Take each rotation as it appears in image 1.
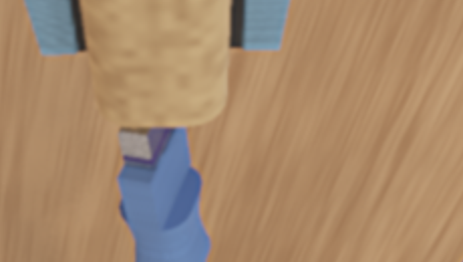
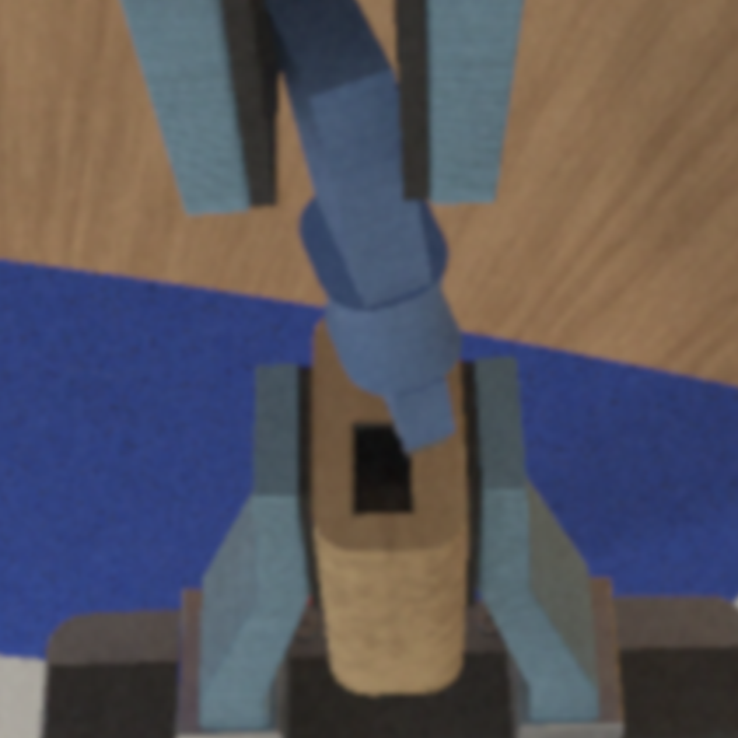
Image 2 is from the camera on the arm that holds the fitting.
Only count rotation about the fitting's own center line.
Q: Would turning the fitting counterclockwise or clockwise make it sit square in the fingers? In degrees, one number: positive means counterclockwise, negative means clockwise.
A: 19

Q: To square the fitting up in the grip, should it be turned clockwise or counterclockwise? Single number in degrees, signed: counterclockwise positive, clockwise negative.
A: 19
